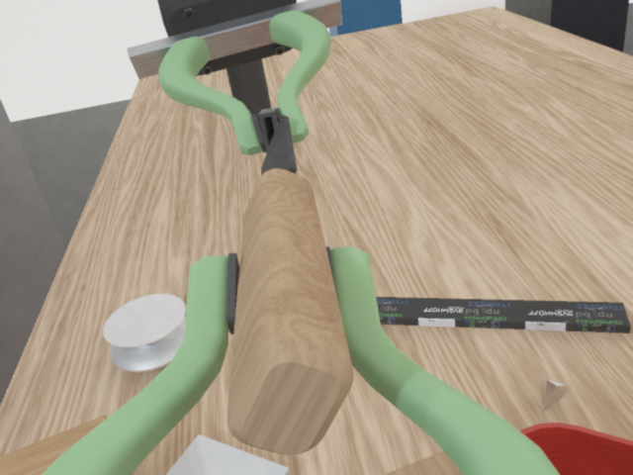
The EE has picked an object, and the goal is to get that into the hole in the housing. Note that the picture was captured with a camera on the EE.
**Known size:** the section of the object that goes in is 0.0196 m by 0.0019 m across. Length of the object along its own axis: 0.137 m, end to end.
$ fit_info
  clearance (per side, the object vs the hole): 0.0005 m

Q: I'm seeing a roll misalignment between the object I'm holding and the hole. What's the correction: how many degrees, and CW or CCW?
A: 33° CCW
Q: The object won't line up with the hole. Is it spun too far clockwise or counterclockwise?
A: It's spun 33° too far clockwise.
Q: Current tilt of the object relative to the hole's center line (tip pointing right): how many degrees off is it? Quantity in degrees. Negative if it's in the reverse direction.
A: -1
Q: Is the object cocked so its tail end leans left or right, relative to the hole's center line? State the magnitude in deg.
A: right, 1 degree
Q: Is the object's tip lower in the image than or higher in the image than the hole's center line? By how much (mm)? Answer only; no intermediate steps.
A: higher, 3.6 mm
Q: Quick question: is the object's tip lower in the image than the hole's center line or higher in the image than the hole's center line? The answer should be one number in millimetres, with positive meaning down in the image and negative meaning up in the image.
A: -3.6
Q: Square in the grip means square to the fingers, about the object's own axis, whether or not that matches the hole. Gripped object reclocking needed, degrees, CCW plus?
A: +26°
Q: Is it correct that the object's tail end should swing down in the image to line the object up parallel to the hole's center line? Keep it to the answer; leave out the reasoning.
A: no
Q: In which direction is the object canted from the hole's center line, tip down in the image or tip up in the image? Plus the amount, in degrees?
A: up, 11 degrees
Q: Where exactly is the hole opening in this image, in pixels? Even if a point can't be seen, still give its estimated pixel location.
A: (273, 146)
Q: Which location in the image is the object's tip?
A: (274, 136)
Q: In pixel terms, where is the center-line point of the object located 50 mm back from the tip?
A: (277, 185)
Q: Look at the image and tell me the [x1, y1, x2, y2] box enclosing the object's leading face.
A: [269, 126, 279, 147]
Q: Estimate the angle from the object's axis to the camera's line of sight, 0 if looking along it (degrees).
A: 15 degrees
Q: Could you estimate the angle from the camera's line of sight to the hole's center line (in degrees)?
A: 5 degrees
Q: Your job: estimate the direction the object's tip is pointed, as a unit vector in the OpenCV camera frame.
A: [-0.08, -0.42, 0.91]
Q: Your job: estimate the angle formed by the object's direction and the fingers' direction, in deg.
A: 26 degrees
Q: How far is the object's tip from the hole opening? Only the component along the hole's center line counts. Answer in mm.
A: Can't tell exactly when looking along the axis: roughly 0 to 15 mm. A look from the side would settle it.
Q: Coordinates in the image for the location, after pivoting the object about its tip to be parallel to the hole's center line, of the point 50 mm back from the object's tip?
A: (273, 151)
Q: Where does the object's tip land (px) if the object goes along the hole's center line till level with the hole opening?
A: (274, 136)
